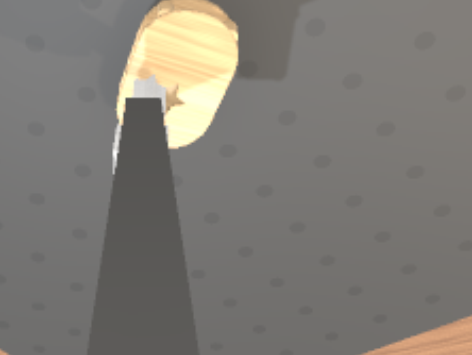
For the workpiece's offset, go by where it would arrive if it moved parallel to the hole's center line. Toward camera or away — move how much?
5.0 mm away from the camera.
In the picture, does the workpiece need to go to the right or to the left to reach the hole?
It needs to go to the right.
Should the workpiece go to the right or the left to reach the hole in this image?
The right
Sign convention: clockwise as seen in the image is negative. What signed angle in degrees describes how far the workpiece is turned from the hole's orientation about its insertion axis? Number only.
18
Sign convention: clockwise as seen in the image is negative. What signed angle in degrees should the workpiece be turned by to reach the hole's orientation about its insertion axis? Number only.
-18
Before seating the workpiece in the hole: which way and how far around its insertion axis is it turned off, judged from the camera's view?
counterclockwise 18°
